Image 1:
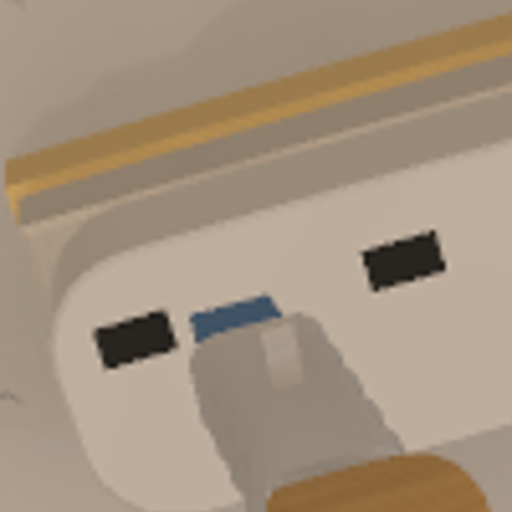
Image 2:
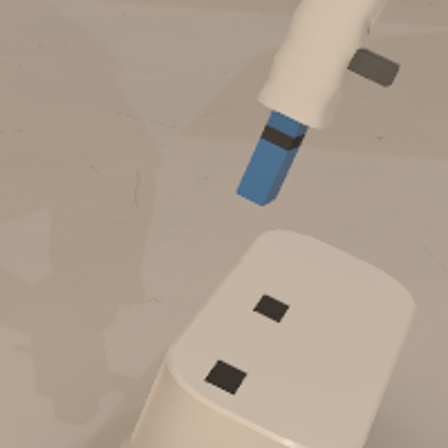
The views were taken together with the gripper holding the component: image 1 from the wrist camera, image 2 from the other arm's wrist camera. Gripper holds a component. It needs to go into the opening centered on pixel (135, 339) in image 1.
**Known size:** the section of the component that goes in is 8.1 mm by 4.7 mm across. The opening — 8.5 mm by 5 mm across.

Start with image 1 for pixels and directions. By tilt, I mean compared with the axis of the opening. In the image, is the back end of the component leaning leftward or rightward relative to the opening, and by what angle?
Rightward, 7°

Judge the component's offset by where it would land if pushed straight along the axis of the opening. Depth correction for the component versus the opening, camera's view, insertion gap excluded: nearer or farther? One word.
farther

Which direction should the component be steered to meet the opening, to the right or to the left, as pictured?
It should be steered to the left.
